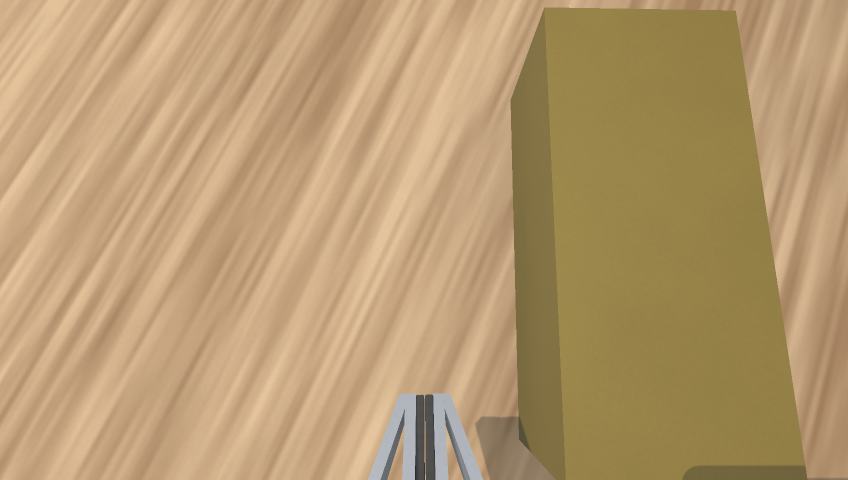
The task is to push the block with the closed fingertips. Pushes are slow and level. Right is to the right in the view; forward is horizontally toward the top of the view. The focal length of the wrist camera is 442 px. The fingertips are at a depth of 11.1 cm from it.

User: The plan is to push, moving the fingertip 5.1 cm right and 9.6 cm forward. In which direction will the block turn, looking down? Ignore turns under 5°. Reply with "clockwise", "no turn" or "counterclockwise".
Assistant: clockwise
